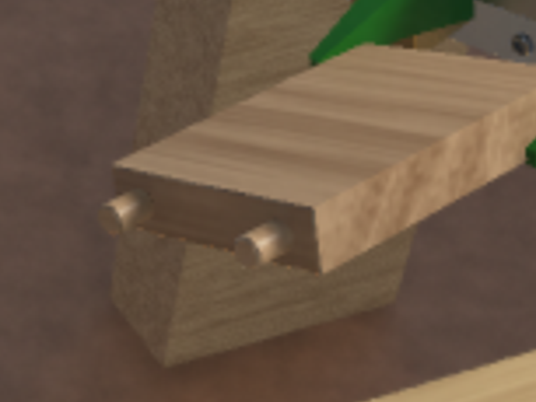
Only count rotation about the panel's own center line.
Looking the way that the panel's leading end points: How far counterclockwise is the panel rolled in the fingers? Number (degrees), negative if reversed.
-12
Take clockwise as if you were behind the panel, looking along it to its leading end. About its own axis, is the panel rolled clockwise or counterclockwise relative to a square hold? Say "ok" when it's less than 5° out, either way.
Clockwise
